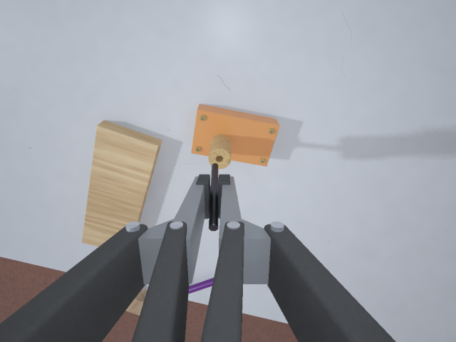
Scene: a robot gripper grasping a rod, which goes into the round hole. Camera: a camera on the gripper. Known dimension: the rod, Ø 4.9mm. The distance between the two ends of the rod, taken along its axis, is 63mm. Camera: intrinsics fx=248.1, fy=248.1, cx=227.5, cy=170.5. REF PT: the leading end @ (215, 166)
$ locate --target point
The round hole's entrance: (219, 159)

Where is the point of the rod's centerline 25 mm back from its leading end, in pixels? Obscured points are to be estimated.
(214, 185)

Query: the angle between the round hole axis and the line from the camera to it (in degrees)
28

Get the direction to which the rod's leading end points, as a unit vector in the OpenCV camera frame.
[-0.03, -0.51, 0.86]

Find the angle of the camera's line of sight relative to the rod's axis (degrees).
29

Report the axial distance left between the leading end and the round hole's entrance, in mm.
7.8

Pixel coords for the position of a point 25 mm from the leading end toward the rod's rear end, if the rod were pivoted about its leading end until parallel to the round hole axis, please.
(213, 185)

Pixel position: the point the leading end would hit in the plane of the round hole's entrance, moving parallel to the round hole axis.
(215, 160)

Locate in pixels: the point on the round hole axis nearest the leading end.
(219, 164)

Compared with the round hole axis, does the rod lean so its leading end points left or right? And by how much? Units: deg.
2° left

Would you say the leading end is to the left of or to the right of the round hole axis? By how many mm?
3.0 mm left

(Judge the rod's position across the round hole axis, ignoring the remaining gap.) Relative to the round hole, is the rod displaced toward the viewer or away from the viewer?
Away from the viewer

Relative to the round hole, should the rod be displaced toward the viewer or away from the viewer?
Toward the viewer

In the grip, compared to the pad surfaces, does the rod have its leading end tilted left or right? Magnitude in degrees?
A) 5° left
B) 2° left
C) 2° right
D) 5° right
B

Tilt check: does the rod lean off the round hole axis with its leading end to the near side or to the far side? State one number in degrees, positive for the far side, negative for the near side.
0

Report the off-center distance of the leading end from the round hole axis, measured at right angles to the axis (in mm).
3.4
